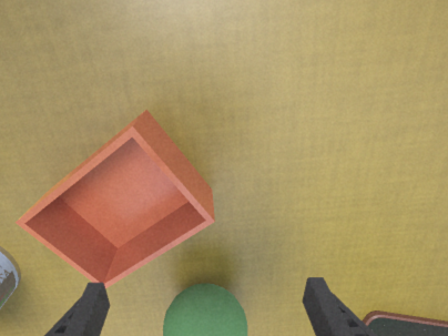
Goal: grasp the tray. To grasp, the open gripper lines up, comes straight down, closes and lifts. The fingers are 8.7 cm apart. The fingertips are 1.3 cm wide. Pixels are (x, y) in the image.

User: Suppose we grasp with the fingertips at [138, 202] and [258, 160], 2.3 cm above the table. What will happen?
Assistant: It's held firmly, and lifts cleanly.
